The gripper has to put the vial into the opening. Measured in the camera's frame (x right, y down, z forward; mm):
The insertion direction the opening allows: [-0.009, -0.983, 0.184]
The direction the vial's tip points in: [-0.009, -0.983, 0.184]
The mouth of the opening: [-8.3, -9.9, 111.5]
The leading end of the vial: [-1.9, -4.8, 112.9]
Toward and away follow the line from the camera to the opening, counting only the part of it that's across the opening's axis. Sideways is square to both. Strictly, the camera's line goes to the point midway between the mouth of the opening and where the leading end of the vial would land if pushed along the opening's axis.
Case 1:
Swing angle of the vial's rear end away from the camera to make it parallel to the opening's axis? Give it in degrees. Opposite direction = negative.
0.0

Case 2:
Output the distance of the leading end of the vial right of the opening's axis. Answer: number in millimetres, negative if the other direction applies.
+7

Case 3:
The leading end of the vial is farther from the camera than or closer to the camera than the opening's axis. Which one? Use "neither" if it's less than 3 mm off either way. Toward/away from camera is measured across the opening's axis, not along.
neither

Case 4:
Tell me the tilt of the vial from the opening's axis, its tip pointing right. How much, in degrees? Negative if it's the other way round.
0.0
